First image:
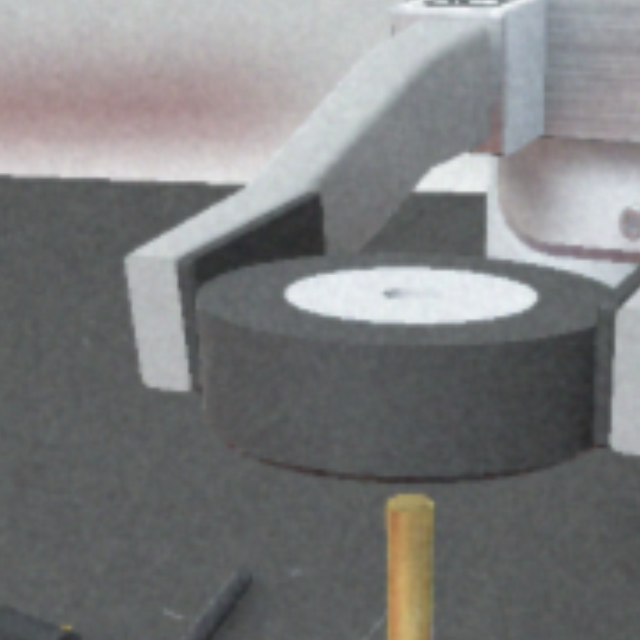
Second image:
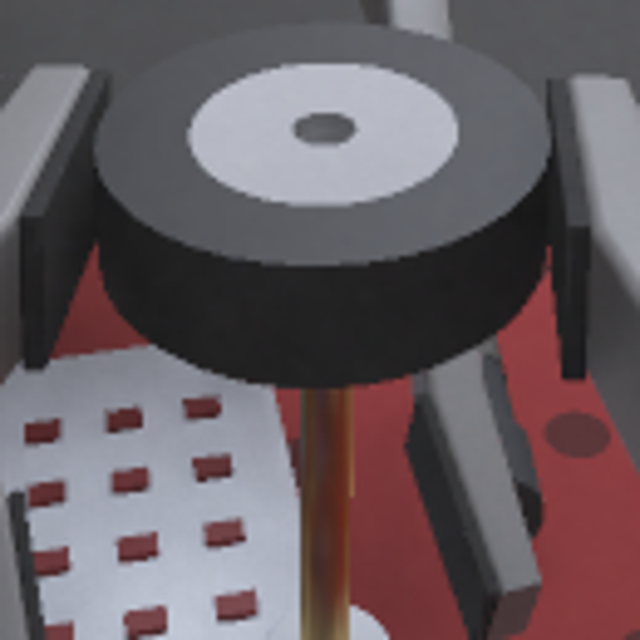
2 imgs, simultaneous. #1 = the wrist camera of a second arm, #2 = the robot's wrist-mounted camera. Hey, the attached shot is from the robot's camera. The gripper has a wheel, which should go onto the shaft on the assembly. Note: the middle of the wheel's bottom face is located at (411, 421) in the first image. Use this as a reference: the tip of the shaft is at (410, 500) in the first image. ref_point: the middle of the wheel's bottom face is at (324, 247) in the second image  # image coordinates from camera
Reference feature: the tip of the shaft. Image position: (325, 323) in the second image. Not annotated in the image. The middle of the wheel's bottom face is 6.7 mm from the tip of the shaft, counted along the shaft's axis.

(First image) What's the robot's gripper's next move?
It's lined up and straight, so slide it straight on.
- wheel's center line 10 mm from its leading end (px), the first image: (411, 294)
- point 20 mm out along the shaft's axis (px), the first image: (409, 250)
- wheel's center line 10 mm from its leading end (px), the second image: (324, 129)
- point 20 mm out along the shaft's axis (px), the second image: (325, 87)
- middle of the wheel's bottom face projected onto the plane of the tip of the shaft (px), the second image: (324, 324)
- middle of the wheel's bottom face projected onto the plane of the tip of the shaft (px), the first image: (411, 500)
